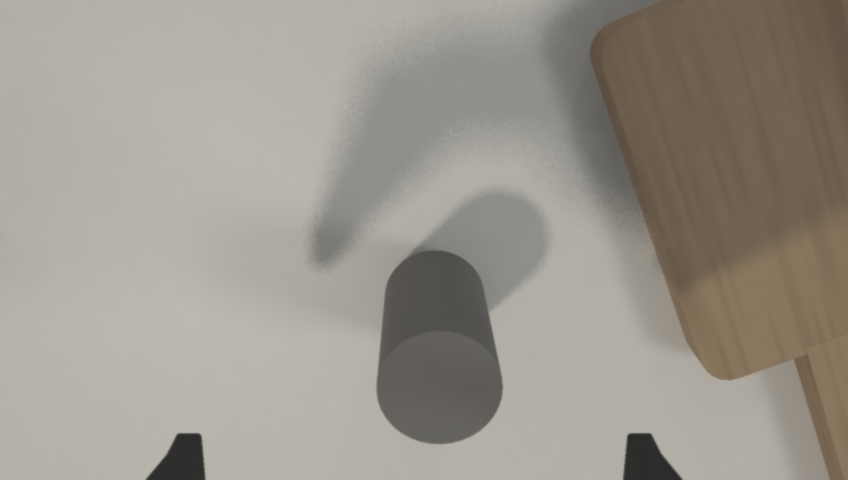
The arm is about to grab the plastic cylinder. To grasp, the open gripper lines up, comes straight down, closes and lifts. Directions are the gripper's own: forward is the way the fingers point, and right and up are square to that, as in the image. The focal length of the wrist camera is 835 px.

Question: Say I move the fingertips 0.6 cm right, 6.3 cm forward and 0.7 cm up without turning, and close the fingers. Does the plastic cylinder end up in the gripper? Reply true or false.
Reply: true

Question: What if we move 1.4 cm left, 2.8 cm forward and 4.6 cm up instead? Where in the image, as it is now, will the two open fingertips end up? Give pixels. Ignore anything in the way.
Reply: (151, 199) and (544, 200)

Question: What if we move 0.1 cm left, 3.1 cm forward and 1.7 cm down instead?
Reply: (237, 445) and (585, 445)

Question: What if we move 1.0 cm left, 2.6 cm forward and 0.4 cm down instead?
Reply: (187, 407) and (551, 407)

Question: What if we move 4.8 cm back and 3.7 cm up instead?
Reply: (95, 418) and (731, 418)

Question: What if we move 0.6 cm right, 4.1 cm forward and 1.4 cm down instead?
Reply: (270, 413) and (604, 413)

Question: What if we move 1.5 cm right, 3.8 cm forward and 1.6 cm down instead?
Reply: (305, 427) and (642, 427)

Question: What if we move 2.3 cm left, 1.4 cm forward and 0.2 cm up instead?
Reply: (110, 410) and (502, 410)

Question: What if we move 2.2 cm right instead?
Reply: (311, 456) and (730, 456)
